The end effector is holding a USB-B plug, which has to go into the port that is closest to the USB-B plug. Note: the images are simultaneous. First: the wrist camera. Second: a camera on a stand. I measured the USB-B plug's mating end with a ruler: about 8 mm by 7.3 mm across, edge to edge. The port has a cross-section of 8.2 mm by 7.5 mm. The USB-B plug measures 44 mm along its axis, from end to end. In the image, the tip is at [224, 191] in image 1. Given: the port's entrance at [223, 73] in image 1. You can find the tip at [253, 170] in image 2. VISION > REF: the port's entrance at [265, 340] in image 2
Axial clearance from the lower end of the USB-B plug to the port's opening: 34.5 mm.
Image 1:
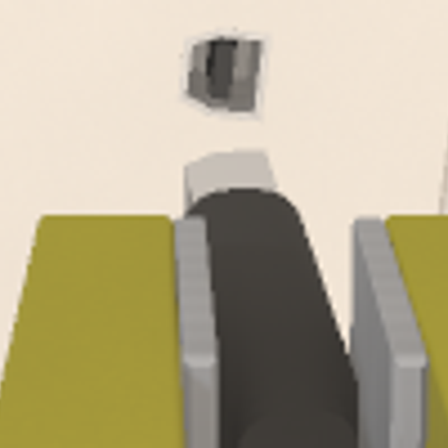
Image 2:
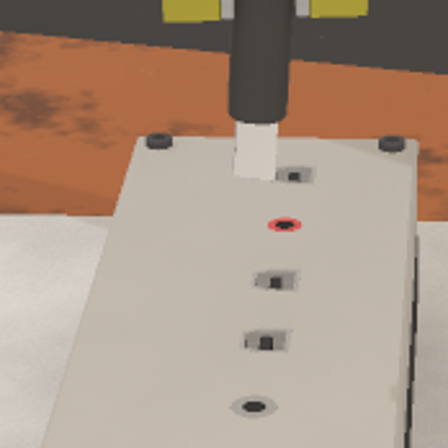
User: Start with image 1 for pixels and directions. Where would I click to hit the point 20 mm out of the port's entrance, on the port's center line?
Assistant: [233, 137]

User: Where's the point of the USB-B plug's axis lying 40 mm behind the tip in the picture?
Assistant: [288, 436]

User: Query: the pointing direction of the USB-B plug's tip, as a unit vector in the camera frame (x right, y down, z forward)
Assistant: [-0.07, -0.23, 0.97]

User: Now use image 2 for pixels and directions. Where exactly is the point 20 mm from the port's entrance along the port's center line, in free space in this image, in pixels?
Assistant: [263, 243]

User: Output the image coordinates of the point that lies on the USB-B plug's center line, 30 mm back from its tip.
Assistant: [262, 17]

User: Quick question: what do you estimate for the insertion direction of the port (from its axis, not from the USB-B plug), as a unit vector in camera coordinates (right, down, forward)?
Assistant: [0.04, 0.89, 0.46]

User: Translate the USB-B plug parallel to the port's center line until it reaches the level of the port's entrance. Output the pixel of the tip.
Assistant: [256, 340]

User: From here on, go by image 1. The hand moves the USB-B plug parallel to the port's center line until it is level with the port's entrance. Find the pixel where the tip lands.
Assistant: [208, 72]

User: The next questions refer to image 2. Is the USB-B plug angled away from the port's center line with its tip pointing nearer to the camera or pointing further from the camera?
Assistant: further

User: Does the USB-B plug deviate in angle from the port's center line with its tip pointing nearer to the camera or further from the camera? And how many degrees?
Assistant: further, 3 degrees

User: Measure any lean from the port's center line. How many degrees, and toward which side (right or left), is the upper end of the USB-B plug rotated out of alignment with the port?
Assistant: 4° to the right

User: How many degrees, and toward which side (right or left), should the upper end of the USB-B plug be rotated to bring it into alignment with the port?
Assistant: 4° to the left

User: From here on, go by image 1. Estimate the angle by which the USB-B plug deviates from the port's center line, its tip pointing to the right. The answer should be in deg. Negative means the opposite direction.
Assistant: -3

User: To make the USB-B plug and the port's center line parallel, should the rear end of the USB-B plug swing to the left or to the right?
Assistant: left

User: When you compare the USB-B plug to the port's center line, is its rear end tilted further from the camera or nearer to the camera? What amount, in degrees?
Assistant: further, 4 degrees
